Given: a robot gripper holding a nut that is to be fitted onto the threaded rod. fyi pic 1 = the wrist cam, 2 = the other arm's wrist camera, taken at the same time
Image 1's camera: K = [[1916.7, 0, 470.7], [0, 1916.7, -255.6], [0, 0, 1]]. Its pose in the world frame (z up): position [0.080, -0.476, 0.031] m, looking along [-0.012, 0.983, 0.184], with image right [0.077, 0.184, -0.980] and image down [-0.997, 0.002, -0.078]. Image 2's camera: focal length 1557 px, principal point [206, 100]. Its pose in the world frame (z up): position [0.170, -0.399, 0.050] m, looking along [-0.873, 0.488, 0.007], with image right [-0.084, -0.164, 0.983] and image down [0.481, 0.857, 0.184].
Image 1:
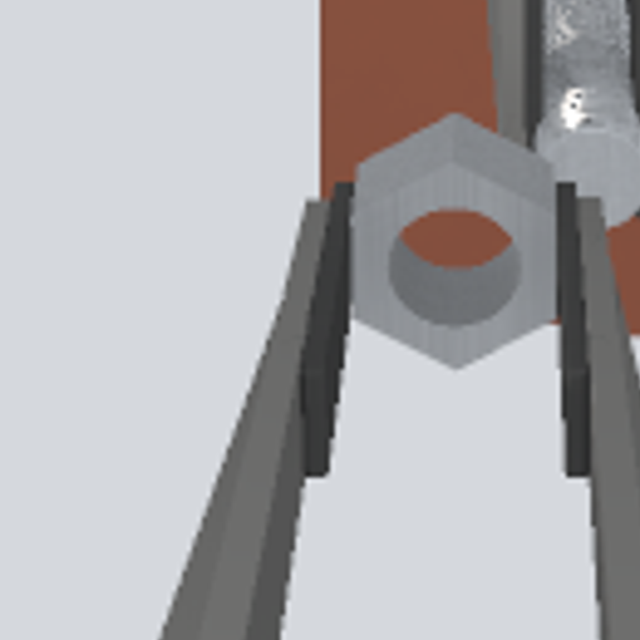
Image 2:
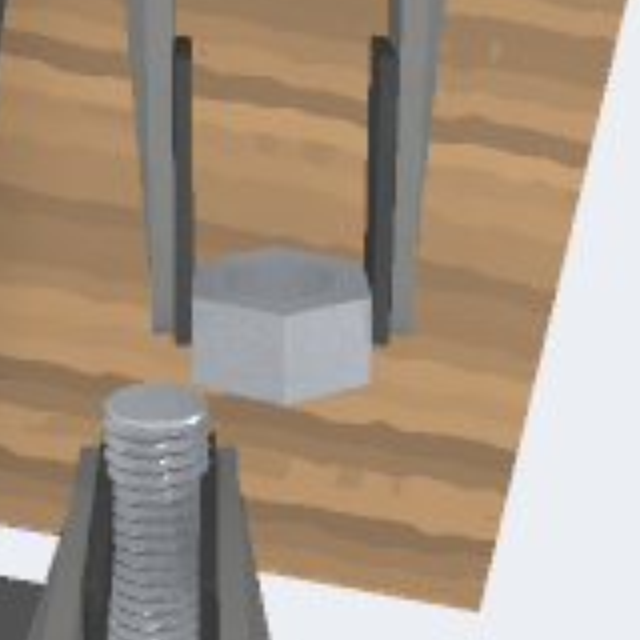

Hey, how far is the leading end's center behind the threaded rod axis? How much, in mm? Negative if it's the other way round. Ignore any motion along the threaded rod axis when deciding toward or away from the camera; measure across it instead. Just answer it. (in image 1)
1

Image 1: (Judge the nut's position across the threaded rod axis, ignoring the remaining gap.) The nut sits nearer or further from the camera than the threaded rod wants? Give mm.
Further, 1 mm.

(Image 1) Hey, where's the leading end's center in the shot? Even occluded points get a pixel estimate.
[457, 212]

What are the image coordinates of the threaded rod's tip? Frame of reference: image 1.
[593, 180]

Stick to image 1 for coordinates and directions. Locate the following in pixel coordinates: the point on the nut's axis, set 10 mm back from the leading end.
[454, 266]

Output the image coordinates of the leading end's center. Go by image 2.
[279, 365]

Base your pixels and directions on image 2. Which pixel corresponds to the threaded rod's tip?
[156, 401]

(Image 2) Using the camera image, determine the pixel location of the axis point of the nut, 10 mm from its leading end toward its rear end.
[280, 280]

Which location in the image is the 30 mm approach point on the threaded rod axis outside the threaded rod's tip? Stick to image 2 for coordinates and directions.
[154, 141]

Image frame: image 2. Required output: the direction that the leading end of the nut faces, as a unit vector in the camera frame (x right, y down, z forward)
[0.00, 0.97, 0.23]

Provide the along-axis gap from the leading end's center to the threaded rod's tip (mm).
4

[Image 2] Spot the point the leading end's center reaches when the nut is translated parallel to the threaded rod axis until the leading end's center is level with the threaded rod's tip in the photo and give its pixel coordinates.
[278, 396]

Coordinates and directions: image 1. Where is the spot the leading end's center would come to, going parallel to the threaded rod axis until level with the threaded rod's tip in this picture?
[457, 193]
